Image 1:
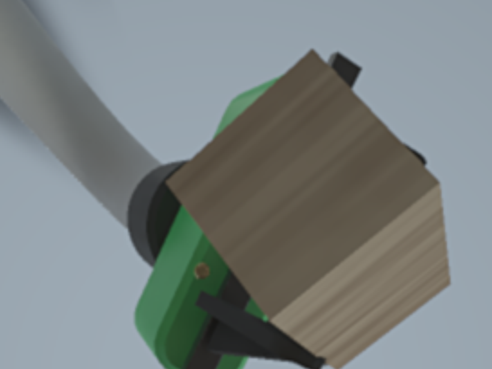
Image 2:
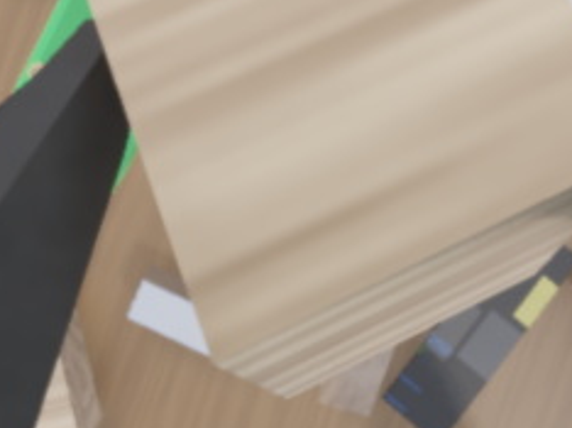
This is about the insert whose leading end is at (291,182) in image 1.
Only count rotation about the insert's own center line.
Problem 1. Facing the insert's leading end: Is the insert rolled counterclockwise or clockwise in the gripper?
Clockwise
